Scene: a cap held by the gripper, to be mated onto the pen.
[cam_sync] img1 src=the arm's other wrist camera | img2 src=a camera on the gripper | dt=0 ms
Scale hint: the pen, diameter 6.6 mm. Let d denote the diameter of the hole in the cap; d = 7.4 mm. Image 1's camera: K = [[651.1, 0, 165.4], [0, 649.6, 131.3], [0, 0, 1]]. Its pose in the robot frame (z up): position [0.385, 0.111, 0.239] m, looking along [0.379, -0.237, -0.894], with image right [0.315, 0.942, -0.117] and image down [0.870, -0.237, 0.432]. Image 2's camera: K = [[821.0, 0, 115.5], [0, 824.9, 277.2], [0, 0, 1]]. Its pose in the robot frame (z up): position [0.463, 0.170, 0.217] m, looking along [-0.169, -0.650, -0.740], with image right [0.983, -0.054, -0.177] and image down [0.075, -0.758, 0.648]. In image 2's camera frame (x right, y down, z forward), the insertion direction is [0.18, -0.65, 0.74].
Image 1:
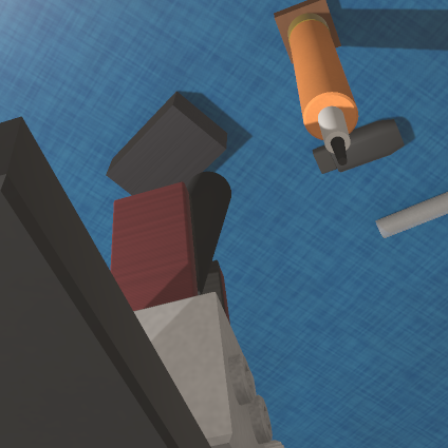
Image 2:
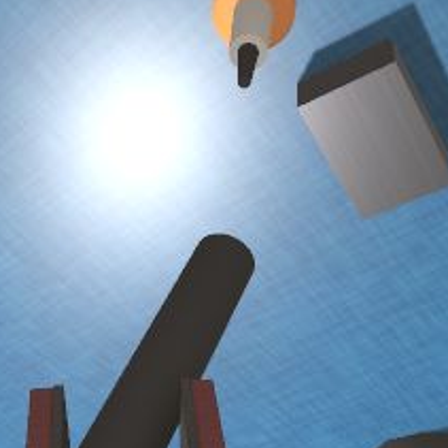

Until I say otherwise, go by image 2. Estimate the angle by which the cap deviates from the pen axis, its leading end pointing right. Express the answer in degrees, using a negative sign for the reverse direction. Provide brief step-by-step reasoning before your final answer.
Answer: Leading end at [225, 257]
30 mm back along its center line: [158, 382]
If it were straight, that would be at [209, 392]
The difference has a component of 51.4 px left
At about 7.04 px/mm, that's 51.4 / 7.04 = 7.3 mm
Its rear end leans asin(7.3 / 30) = 14° that way, so its leading end points right
Answer: 14
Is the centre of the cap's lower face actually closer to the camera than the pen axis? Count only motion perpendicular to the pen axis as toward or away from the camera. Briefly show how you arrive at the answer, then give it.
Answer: Image 2: leading end at [225, 257], pen at [244, 82]
Image 1: leading end at [209, 192], pen at [342, 161]
Let g be the gap along the axis, d the offset away from image 2's camera, and s the offset to the right in image 2
s ≈ 0.5 mm
In image 2 it looks 28.8 mm out along the axis: 0.46 g + 0.89 d = 28.8
In image 1 it looks -0.1 mm out along the axis: 0.49 g - 0.07 d + 0.87 s = -0.1
Solving: g = 3.3 mm, d = 30.7 mm
Answer: No
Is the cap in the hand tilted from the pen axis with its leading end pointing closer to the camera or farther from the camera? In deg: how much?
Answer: 1° closer
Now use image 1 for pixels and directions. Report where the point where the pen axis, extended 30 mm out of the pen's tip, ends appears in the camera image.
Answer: [363, 238]
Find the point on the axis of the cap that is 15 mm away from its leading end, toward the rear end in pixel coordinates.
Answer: [200, 213]
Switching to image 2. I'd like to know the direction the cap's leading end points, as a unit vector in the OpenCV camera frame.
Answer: [0.41, -0.61, 0.68]
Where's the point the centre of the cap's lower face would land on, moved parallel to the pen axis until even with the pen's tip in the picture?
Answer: [227, 246]
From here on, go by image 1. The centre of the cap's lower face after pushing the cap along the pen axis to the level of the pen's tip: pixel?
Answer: [209, 185]
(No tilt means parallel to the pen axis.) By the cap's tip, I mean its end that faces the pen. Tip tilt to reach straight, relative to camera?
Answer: 14° toward the camera.
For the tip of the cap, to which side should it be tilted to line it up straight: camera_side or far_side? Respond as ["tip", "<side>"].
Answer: ["tip", "camera_side"]
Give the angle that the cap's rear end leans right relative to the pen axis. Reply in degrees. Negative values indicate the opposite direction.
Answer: -3
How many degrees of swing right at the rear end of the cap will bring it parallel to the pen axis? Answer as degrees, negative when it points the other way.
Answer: 3
